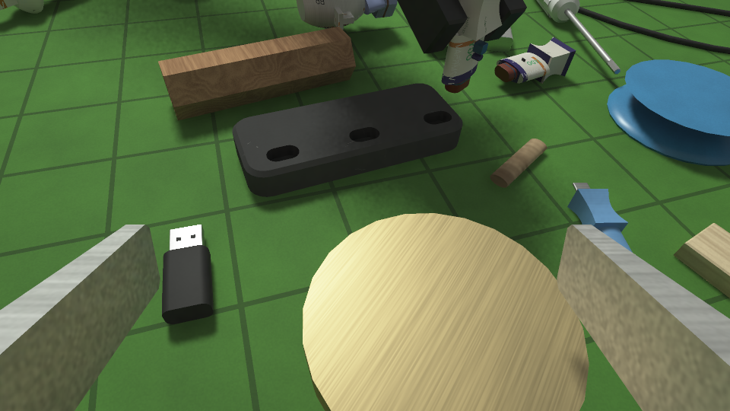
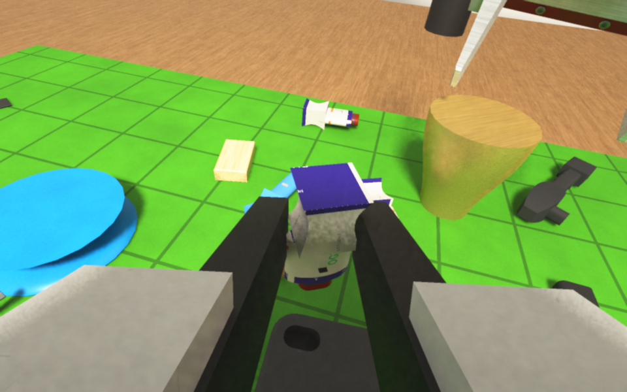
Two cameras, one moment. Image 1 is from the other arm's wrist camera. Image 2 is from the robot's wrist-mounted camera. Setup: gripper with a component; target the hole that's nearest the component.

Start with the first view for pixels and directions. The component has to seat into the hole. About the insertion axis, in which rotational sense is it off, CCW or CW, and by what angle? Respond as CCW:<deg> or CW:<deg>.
CCW:25
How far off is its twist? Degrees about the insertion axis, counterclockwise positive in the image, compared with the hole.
+25
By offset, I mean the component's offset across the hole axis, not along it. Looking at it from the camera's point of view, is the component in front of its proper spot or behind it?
front
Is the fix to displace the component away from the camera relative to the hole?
Yes
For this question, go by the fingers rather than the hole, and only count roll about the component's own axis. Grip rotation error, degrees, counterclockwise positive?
+17°
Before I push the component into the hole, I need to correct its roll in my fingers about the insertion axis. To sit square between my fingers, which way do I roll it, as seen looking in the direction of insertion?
Clockwise
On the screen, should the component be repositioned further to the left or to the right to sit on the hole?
It should be repositioned further to the left.
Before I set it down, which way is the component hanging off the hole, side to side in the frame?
Right
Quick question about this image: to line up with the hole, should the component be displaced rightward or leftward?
It should be displaced leftward.
